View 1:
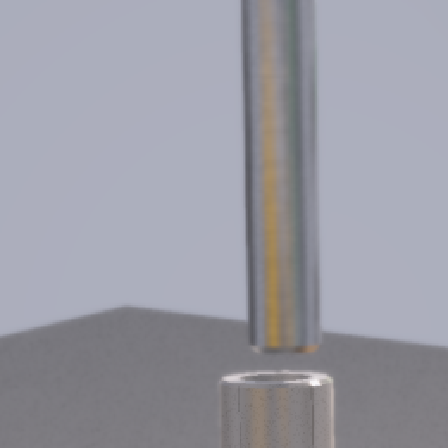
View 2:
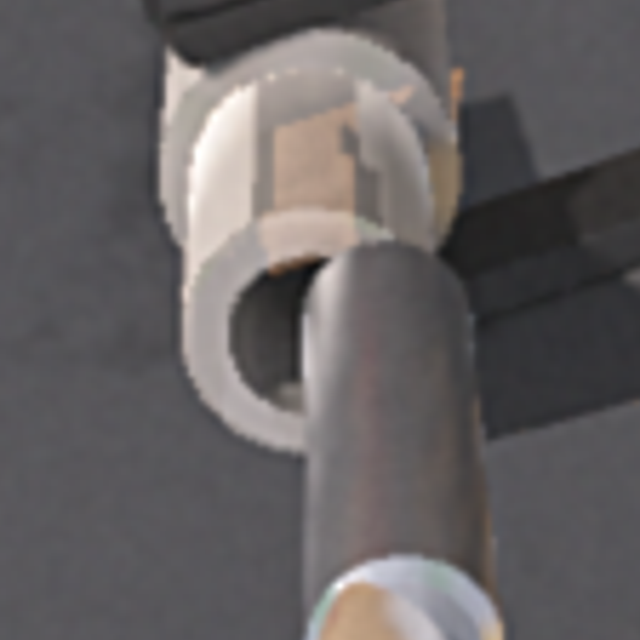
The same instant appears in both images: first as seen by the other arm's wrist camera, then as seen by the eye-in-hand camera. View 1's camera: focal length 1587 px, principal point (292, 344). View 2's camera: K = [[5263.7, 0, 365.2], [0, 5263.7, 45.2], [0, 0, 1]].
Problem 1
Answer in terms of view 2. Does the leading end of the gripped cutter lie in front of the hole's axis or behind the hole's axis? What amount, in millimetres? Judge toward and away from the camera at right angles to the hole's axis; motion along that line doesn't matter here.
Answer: In front, 1.8 mm
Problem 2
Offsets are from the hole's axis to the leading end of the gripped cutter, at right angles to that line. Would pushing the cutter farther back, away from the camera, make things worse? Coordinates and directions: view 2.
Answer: No
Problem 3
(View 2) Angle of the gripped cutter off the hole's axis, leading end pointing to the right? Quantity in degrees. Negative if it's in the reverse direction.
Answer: 0
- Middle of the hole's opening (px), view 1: (275, 377)
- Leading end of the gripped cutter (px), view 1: (285, 351)
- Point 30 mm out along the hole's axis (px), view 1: (268, 59)
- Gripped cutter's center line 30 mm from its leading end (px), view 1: (278, 24)
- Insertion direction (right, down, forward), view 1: [0.02, 1.00, 0.09]
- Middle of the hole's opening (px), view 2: (311, 335)
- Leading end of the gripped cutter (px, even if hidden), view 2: (386, 314)
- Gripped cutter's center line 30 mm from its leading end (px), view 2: (400, 577)
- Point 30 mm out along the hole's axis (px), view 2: (313, 598)
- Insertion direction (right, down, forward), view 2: [-0.01, -0.27, 0.96]
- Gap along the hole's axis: 2.8 mm
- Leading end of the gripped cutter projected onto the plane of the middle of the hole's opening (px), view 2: (385, 293)
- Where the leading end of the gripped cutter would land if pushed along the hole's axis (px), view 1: (285, 381)
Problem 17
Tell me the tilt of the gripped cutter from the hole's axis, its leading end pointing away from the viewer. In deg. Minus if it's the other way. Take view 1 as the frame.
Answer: 0
